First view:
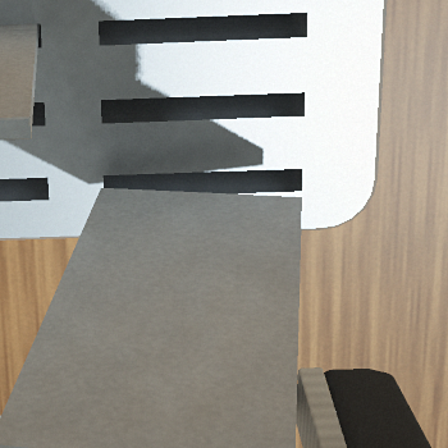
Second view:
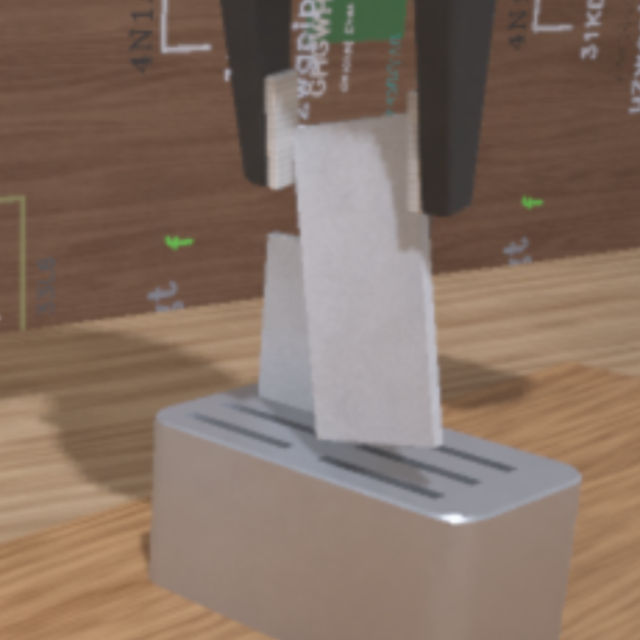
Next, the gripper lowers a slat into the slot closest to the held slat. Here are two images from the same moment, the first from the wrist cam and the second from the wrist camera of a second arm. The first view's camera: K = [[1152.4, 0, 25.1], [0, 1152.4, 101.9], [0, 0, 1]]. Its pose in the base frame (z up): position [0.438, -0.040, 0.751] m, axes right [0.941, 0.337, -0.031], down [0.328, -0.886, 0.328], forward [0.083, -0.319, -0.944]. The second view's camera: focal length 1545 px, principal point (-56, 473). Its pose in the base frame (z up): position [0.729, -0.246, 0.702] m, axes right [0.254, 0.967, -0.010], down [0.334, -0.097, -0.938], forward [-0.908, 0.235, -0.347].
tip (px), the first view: (199, 200)
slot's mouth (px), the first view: (202, 183)
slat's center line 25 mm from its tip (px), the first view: (180, 285)
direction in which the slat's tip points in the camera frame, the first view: [0.23, -0.32, 0.92]
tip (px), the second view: (377, 442)
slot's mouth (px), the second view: (378, 476)
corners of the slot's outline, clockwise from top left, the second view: (314, 459), (326, 455), (446, 495), (435, 499)
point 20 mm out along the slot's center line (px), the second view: (387, 377)
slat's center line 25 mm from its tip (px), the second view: (368, 313)
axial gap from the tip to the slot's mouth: 6.6 mm
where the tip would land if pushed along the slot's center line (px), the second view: (374, 474)
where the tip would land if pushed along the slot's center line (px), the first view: (194, 181)
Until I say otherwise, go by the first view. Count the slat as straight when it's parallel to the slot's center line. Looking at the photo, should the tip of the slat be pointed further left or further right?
It should be pointed further left.
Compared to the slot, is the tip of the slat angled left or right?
Right.
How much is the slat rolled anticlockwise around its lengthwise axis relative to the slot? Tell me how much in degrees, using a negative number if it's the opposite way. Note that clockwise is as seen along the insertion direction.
0
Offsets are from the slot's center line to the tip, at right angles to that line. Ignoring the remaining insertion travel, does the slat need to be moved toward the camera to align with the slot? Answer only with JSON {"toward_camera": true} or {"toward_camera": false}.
{"toward_camera": false}
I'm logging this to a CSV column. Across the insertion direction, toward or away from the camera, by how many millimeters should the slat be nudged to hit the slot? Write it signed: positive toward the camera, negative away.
-0.6
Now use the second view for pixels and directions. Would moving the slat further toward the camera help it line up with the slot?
Yes
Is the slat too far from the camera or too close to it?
Too far from the camera, by 1.0 mm.
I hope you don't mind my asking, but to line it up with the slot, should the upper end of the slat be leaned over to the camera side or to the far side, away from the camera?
Camera side
